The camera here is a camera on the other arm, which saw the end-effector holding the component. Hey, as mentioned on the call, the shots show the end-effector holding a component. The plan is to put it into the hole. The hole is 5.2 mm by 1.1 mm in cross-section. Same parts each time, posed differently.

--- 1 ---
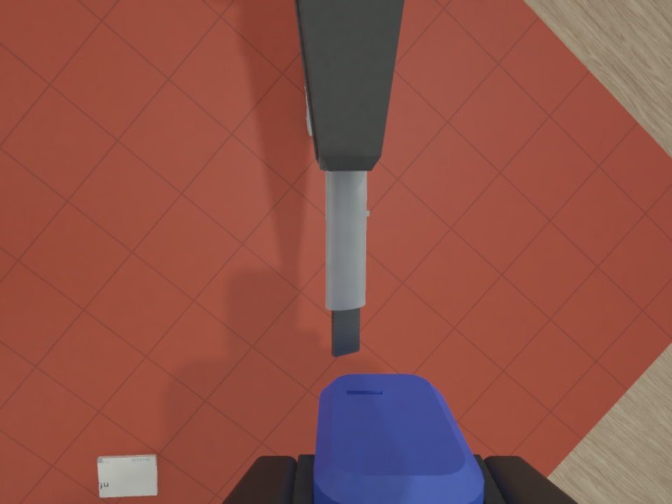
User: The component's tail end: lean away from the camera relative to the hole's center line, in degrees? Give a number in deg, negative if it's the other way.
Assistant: 0

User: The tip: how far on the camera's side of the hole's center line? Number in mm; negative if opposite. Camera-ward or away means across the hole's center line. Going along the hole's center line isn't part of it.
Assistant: -8.2
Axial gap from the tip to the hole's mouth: 2.3 mm

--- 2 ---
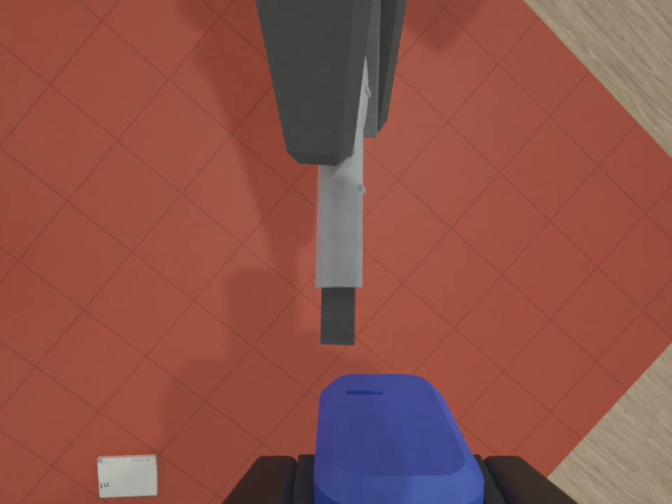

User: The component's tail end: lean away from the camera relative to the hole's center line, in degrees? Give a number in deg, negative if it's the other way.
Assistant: 20

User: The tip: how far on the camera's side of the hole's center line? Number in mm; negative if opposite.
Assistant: 0.0
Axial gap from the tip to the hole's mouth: 7.1 mm

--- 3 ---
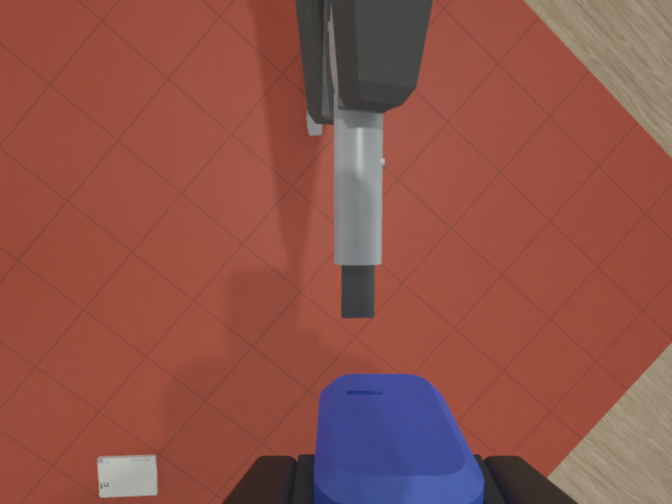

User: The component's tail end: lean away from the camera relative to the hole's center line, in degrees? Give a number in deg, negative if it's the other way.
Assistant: 4

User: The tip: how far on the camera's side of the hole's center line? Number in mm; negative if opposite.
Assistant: -3.6
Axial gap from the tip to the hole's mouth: 9.9 mm

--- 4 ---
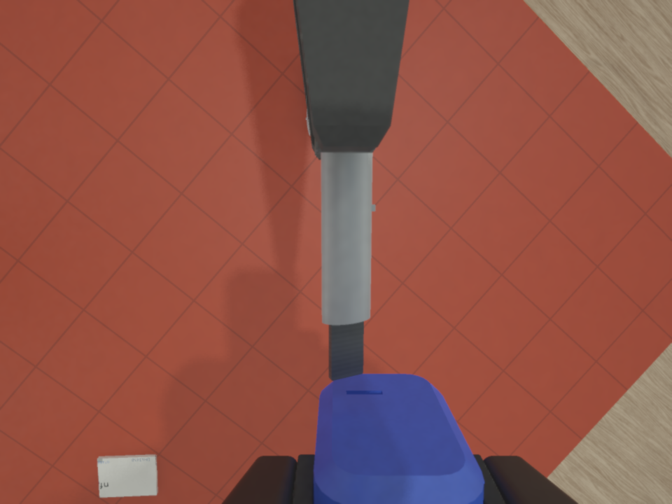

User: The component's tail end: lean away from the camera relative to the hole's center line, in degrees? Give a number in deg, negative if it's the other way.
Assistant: 0

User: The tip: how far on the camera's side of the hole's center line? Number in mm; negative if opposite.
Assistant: 2.7
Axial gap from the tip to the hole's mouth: 3.7 mm

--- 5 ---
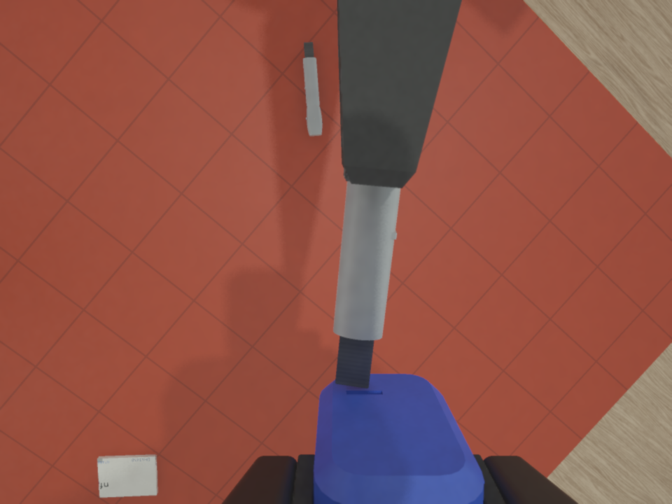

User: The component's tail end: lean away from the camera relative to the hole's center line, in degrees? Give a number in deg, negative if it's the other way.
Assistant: -3

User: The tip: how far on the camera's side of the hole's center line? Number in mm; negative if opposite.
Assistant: -1.0
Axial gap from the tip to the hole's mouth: 0.6 mm

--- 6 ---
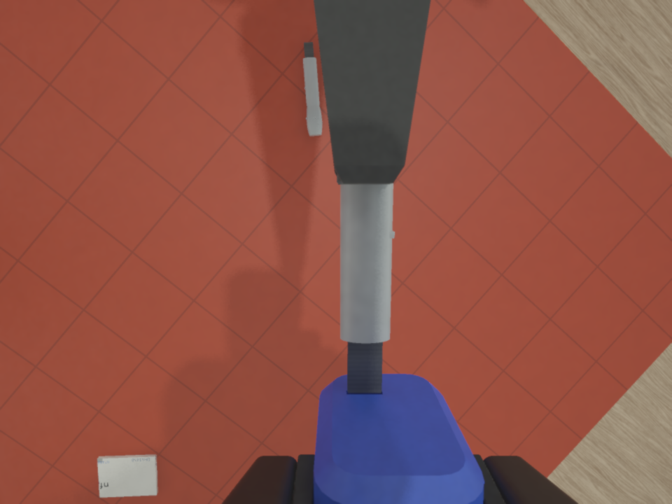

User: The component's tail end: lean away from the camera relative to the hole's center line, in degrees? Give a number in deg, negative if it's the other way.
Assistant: 0

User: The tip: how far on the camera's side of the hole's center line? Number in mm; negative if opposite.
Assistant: 0.0
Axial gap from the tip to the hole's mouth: 0.2 mm

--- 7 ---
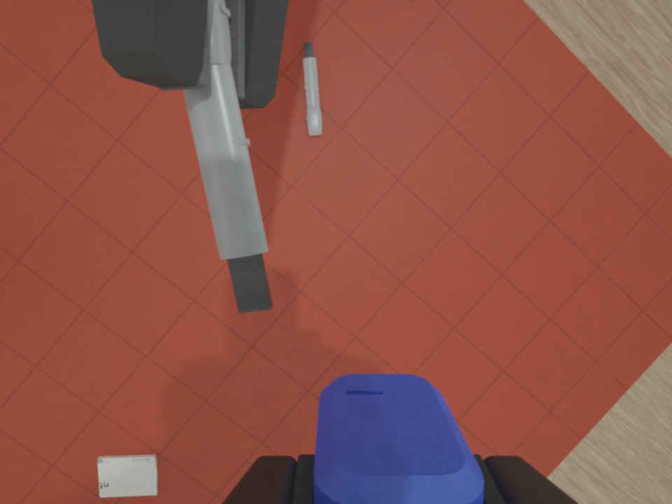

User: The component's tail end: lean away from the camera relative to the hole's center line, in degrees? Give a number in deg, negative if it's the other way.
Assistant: 1

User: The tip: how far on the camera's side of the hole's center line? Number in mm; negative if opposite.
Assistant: -1.7
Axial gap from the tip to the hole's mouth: 12.0 mm

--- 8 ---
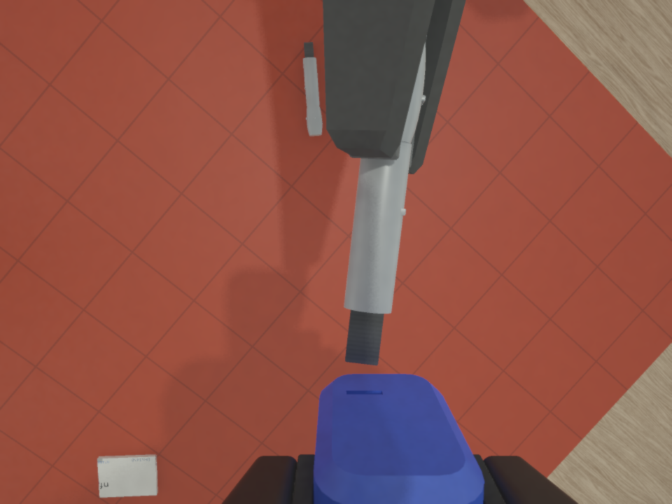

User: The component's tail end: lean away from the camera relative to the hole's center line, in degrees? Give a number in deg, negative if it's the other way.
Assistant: 5

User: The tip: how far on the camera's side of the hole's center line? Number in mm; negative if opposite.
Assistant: -2.4
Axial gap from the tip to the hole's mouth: 3.4 mm
